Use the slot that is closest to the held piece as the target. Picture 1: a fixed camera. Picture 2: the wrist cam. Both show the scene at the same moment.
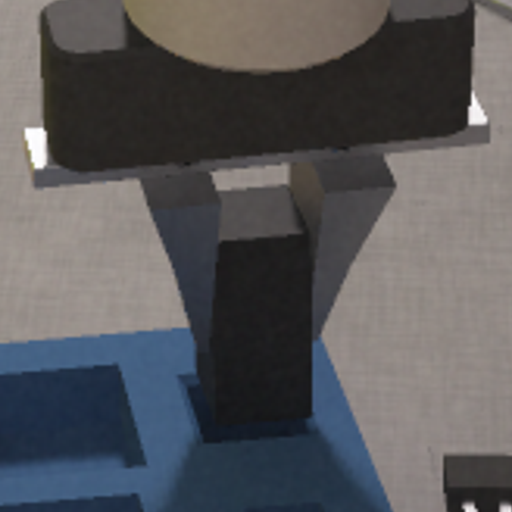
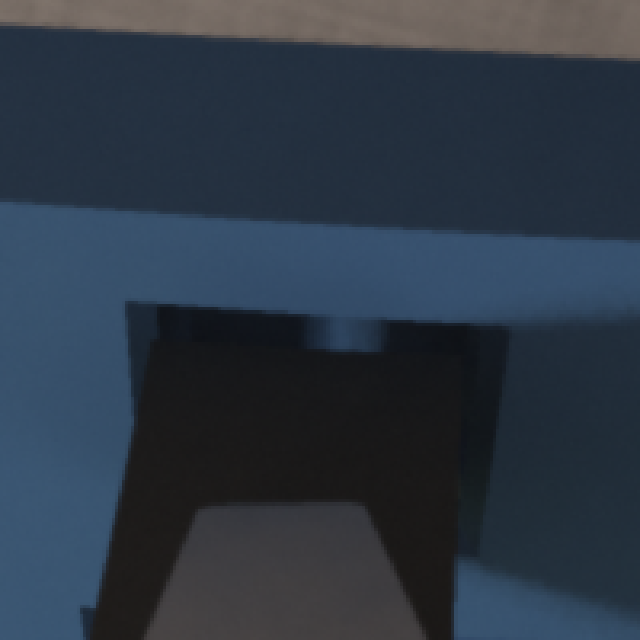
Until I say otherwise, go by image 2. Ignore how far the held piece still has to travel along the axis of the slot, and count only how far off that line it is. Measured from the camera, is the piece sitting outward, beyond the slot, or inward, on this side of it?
Inward
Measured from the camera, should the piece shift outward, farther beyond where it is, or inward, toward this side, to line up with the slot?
Outward
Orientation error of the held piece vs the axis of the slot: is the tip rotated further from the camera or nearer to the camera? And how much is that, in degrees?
further, 0.2°
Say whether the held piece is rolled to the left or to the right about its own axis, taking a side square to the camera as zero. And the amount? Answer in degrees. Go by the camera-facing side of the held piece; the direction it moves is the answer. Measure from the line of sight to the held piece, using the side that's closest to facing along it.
left, 4.2°
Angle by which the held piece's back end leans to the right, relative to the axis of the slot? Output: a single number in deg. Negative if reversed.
+0.1
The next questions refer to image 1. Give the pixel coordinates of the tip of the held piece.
[253, 395]
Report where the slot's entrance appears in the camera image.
[246, 403]
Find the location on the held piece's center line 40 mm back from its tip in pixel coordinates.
[250, 249]
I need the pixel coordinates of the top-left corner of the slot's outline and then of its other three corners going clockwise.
[185, 378], [287, 369], [310, 429], [204, 438]
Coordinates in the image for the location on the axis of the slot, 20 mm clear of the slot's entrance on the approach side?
[244, 331]
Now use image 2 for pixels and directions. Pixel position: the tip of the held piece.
[306, 443]
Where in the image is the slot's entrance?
[313, 439]
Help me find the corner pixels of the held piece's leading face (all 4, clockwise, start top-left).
[159, 339], [455, 355], [439, 535], [175, 519]
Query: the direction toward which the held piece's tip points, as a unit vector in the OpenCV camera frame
[0.12, -0.54, 0.83]
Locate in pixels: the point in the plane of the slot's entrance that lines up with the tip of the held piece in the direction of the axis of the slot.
[309, 425]
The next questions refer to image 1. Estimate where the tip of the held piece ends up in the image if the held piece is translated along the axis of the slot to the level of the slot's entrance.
[253, 402]
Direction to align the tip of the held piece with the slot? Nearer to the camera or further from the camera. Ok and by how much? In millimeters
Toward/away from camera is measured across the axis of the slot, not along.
nearer, 0.7 mm
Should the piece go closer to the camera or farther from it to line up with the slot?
Closer
